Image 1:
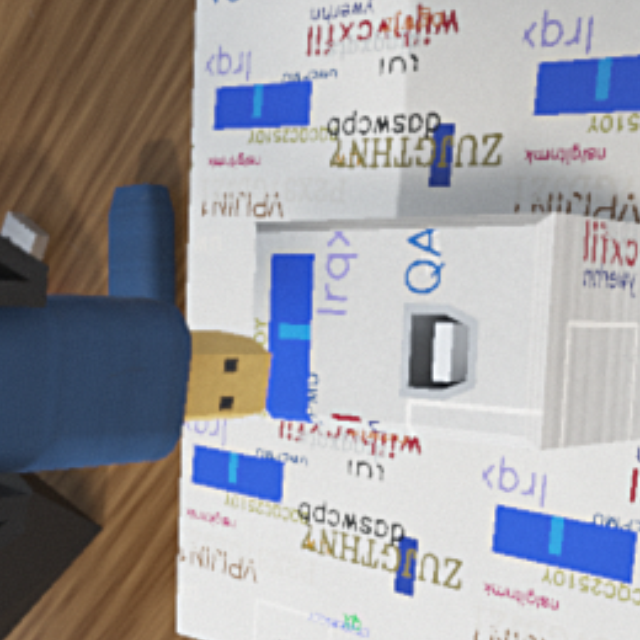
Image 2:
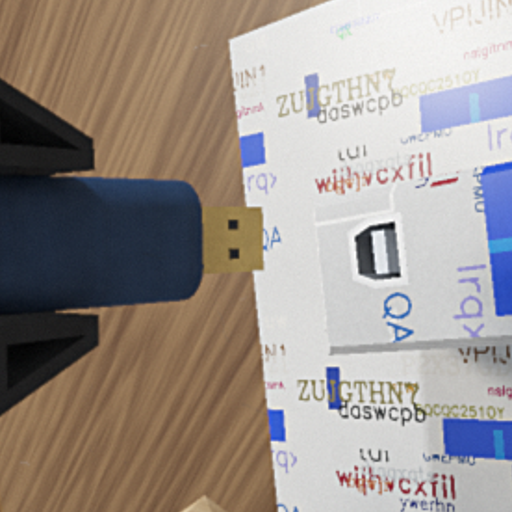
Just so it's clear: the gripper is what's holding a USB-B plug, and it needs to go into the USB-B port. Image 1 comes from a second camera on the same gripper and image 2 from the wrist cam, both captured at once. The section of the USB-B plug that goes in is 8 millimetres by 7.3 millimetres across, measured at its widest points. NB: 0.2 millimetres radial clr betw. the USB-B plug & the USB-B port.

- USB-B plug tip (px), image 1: (242, 376)
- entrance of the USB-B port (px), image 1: (438, 352)
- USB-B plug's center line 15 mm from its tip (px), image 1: (126, 379)
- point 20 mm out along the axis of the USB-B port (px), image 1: (325, 352)
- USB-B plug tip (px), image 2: (243, 239)
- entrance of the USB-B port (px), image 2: (377, 252)
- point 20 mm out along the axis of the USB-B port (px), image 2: (291, 256)
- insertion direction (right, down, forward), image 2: [0.72, -0.05, 0.69]
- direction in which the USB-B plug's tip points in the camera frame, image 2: [0.72, -0.05, 0.69]
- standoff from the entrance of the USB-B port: 30.7 mm
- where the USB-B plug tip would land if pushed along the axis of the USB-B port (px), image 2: (383, 236)
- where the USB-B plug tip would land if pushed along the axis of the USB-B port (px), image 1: (426, 372)
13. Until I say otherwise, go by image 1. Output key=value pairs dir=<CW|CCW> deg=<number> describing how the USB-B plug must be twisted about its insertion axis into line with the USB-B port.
dir=CCW deg=7
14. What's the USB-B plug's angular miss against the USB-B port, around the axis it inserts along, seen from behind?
7 degrees clockwise
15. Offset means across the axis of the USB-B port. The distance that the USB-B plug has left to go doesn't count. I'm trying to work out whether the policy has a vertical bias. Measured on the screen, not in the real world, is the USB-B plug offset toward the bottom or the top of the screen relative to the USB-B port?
Bottom
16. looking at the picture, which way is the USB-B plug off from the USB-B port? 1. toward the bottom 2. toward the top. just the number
1
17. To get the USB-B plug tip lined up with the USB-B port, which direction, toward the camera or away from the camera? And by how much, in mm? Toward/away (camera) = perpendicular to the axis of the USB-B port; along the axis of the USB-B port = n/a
1.6 mm toward
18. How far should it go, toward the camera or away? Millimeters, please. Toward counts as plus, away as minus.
+1.6 mm
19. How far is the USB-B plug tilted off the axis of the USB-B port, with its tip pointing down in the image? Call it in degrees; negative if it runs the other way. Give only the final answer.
0
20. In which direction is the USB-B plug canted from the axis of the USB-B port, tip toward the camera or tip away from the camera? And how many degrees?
0°
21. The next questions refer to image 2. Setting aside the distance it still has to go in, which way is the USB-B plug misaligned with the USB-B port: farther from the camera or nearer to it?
Nearer
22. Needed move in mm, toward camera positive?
-1.2 mm
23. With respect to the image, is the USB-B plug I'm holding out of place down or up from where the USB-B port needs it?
up
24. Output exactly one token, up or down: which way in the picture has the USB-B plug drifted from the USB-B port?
up
